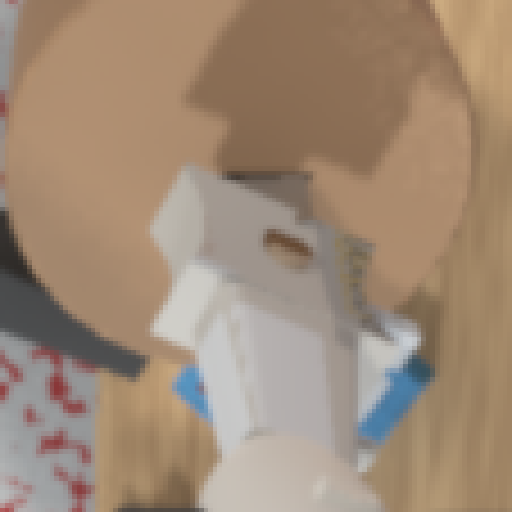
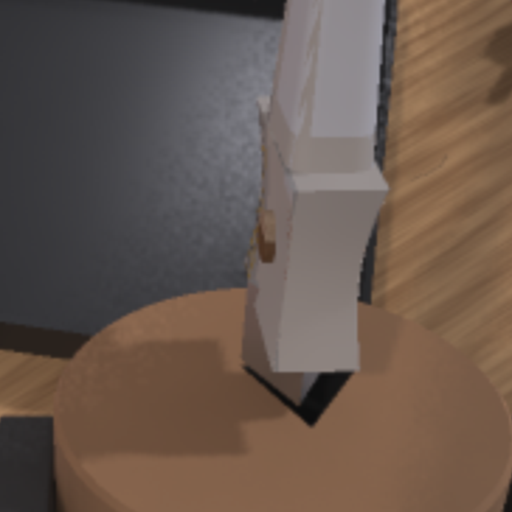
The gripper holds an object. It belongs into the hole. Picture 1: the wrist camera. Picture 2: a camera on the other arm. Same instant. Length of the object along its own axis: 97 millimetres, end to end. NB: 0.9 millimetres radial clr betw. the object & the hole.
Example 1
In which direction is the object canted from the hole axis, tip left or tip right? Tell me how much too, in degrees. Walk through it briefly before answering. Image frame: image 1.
Tip at (257, 201)
50 mm back along its center line: (283, 403)
If it were straight, that would be at (292, 405)
The difference has a component of 8.5 px left
At about 9.0 px/mm, that's 8.5 / 9.0 = 0.9 mm
Its rear end leans asin(0.9 / 50) = 1° that way, so its tip points right
Answer: right, 1°

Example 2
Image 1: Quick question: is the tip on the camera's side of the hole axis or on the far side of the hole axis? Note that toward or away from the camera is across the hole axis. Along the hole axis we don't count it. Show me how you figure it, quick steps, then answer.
Image 1: tip at (257, 201), hole at (248, 207)
Image 2: tip at (289, 375), hole at (302, 385)
Let g be the gap along the axis, d the offset away from image 1's camera, and s the offset to the right in image 1
s ≈ 1.3 mm
In image 1 it looks -0.5 mm out along the axis: 0.47 g + 0.88 d - 0.01 s = -0.5
In image 2 it looks 1.2 mm out along the axis: 0.82 g + 0.44 d + 0.36 s = 1.2
Solving: g = 1.7 mm, d = -1.4 mm
Answer: camera's side

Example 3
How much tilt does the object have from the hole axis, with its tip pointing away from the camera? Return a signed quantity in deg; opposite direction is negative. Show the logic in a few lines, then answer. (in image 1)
Tip at (257, 201)
50 mm back along its center line: (283, 403)
If it were straight, that would be at (292, 405)
The difference has a component of 3.4 px towards the camera
At about 7.32 px/mm, that's 3.4 / 7.32 = 0.5 mm
Its rear end leans asin(0.5 / 50) = 1° that way, so its tip points away from the camera
Answer: +1

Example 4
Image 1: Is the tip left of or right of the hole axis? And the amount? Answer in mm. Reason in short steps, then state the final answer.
Tip at (257, 201), hole at (248, 207)
Gap along the axis ≈ 1.8 mm
Pushed straight in, it lands at (256, 195)
Its miss has a component of 9.7 px right
Scale that way ≈ 7.38 px/mm
Offset = 9.7 / 7.38 = 1.3 mm
Answer: right, 1.3 mm
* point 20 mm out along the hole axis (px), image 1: (260, 279)
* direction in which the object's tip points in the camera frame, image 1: [0.03, -0.55, 0.84]
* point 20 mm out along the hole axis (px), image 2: (317, 264)
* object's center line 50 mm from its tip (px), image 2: (331, 31)
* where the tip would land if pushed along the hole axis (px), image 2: (288, 385)

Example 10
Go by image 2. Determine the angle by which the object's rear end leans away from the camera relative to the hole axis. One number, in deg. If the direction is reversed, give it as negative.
-1

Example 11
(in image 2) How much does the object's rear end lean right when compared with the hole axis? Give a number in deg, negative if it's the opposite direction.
0

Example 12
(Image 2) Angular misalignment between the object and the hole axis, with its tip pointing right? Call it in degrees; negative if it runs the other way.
0
